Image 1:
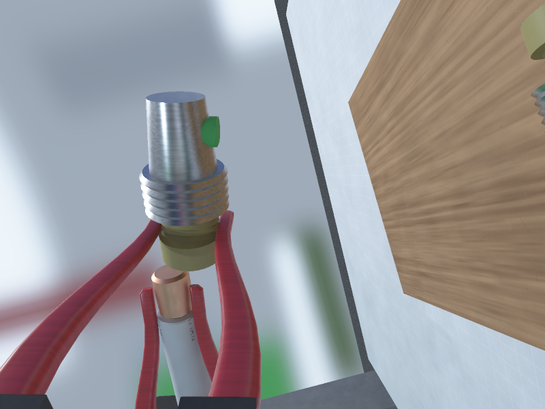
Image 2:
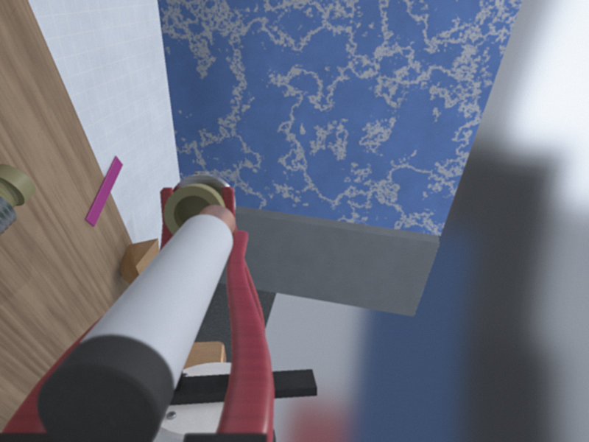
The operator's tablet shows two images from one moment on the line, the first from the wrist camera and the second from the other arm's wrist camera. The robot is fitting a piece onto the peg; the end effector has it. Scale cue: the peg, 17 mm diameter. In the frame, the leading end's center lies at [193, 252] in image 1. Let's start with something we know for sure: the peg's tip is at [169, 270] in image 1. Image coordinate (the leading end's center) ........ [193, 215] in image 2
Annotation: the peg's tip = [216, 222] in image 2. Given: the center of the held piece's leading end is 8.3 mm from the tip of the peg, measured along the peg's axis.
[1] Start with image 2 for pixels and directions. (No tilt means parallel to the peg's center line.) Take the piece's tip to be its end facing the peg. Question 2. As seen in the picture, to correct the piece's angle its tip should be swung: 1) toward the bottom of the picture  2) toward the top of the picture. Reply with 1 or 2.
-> 1

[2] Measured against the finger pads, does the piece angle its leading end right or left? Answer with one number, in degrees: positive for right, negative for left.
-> 0

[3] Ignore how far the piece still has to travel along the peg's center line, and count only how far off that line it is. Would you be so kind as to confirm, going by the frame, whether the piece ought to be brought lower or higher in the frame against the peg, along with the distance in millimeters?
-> Lower, 0.9 mm

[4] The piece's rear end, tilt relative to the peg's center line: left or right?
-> Left

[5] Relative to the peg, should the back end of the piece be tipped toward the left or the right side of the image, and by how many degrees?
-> Toward the right side, 5 degrees
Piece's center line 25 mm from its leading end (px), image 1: [188, 204]
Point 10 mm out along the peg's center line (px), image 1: [165, 252]
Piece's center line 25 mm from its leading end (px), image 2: [201, 207]
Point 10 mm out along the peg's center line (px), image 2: [220, 215]
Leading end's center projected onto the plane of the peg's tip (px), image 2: [189, 220]
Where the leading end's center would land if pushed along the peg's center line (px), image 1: [196, 268]
